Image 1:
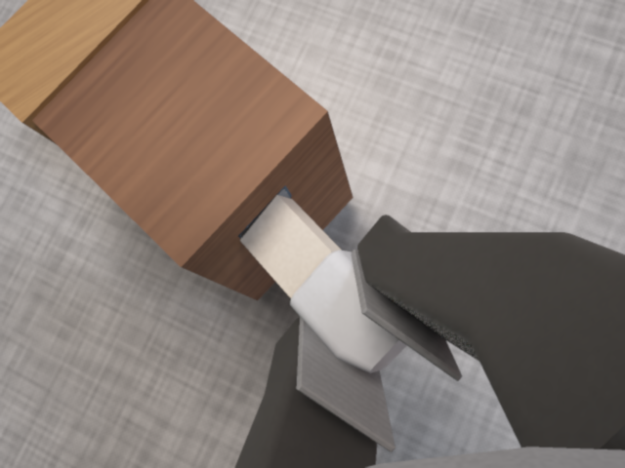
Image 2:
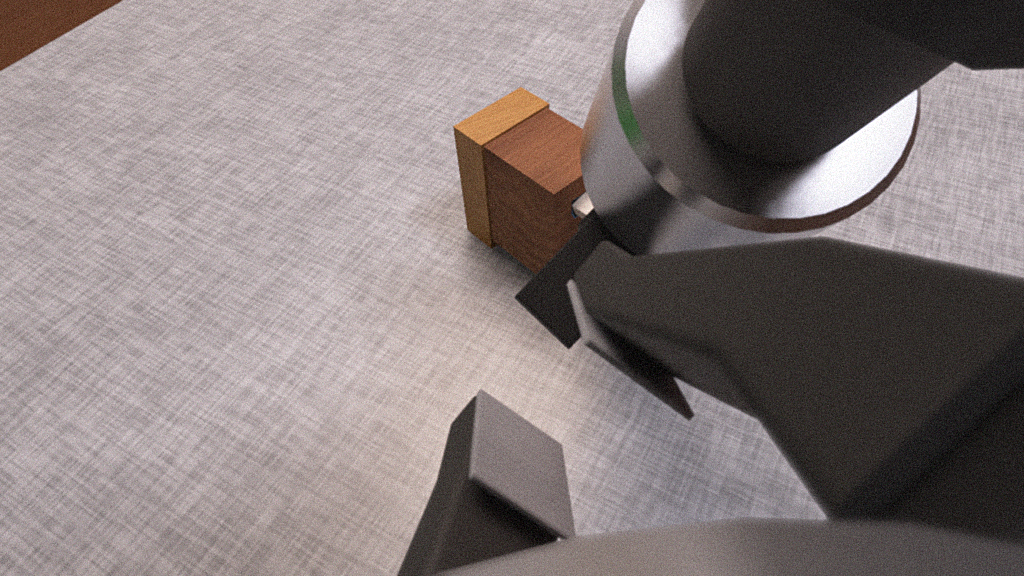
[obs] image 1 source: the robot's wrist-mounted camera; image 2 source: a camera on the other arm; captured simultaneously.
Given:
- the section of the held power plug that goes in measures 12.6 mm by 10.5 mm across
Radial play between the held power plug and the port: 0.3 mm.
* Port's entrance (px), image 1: (267, 217)
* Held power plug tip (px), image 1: (270, 220)
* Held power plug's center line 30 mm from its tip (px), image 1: (364, 321)
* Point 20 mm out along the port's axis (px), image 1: (335, 279)
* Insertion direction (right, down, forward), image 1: [-0.72, -0.65, 0.24]
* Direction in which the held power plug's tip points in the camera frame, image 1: [-0.63, -0.67, 0.39]
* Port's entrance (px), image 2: (582, 203)
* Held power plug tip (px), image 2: (584, 203)
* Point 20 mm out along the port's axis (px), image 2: (615, 225)
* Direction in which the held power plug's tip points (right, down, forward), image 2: [-0.59, -0.48, 0.64]
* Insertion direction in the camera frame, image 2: [-0.67, -0.55, 0.50]
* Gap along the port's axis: 1.2 mm
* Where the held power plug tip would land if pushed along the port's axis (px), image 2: (582, 201)
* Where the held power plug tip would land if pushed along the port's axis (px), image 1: (266, 216)
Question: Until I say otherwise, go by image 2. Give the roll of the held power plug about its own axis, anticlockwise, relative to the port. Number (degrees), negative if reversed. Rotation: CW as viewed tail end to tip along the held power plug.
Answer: 17.1
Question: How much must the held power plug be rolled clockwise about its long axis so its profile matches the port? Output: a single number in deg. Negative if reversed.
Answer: 17.1
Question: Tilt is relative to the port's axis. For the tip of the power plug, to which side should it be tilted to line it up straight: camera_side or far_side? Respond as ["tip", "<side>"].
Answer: ["tip", "camera_side"]
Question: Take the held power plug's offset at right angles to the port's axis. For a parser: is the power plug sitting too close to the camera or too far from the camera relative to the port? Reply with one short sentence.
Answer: It is too close to the camera.
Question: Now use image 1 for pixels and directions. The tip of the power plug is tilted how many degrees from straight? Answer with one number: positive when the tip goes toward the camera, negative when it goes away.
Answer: -9.1°
